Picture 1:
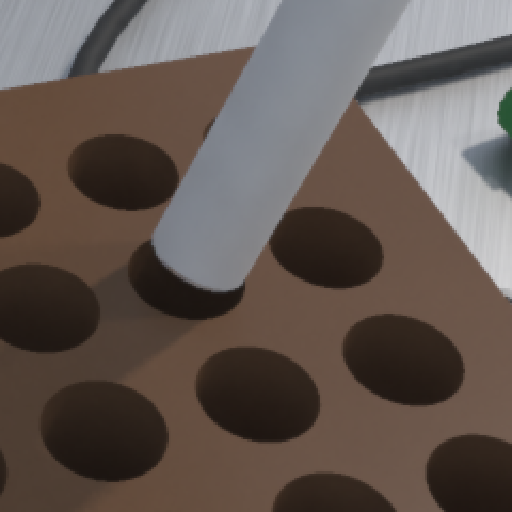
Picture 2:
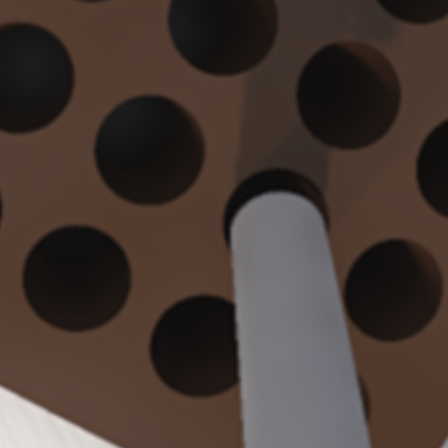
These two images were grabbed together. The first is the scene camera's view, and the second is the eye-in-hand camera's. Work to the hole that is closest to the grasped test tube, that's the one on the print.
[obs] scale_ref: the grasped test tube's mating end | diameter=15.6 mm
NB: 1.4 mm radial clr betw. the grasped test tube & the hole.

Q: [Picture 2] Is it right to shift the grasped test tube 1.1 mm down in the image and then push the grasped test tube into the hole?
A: No. That move goes the wrong way. Tilt the grasped test tube's back end 6 deg right and 20 deg up in the image, pivoting on its tip. Shift the grasped test tube 1.1 mm up in the image. Then push it straight in.
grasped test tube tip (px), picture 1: (195, 262)
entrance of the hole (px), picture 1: (186, 276)
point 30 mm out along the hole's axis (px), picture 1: (223, 130)
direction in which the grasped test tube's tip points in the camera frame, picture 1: [-0.38, 0.78, 0.51]
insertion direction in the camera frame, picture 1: [-0.08, 0.71, 0.70]
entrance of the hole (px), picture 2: (276, 222)
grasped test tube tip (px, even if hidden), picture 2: (277, 231)
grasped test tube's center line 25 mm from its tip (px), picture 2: (289, 316)
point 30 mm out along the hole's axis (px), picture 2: (318, 258)
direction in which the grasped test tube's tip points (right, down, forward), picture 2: [0.10, -0.51, 0.85]
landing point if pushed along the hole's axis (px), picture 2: (274, 228)
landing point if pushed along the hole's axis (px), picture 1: (192, 273)

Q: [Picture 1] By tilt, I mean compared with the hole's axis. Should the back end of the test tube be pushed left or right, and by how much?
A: Left, 14°

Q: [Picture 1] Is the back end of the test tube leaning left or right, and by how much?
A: Right, 14°

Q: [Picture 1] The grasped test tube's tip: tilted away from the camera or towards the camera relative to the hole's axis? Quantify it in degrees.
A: towards, 16 deg

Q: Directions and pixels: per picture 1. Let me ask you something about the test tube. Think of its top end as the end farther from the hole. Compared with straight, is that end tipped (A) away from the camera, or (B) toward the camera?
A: A
